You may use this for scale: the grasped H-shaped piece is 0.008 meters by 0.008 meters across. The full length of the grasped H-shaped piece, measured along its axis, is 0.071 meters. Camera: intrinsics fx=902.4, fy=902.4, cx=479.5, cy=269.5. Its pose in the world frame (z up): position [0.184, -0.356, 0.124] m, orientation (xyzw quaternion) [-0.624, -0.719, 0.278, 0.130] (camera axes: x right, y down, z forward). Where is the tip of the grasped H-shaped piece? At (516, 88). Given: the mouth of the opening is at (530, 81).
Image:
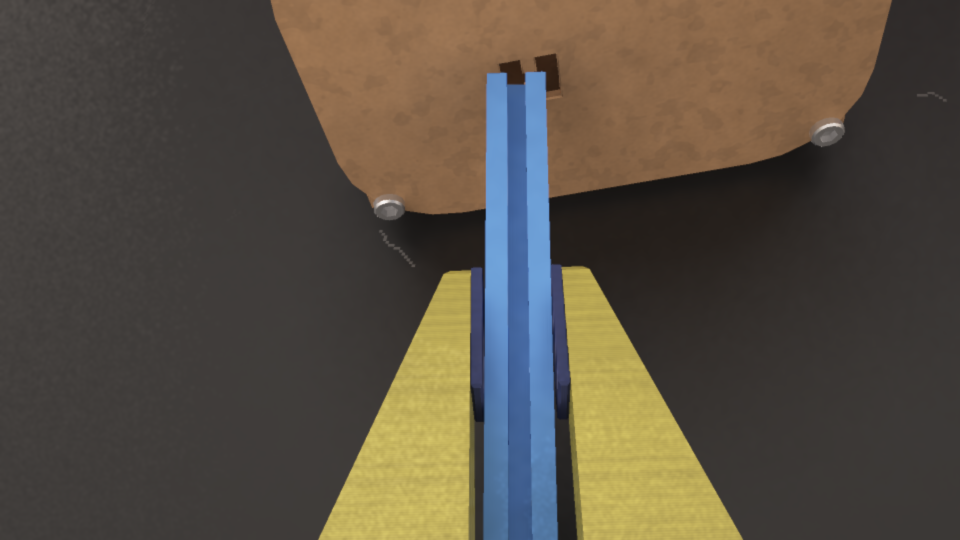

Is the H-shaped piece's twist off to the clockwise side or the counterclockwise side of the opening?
clockwise

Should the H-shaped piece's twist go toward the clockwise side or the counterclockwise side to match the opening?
counterclockwise

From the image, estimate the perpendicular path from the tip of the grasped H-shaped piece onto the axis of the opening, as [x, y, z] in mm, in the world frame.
[-0.6, 2.2, -4.2]

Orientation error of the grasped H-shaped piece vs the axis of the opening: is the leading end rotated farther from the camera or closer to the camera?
Closer

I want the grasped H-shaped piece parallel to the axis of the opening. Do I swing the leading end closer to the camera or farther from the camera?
Farther

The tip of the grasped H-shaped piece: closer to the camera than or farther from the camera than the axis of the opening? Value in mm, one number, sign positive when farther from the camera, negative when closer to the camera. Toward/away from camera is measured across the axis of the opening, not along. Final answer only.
-4

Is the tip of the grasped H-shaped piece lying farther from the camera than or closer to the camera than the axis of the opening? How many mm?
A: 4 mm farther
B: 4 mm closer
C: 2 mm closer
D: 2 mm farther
B

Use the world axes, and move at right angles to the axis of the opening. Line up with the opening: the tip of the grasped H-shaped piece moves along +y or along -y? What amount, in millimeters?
2 mm +y

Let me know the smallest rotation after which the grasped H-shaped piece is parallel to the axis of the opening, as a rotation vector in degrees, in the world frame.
[3, -9, 7]

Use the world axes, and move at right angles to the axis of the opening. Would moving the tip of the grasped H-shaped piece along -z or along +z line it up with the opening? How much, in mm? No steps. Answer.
4 mm -z

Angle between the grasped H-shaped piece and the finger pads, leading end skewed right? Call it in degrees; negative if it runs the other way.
1
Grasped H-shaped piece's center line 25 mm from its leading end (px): (517, 246)
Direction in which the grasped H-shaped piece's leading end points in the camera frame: [0.01, -0.90, 0.43]
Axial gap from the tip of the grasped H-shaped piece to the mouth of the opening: 5 mm
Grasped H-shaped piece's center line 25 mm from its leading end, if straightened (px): (538, 226)
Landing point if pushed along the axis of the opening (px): (512, 62)
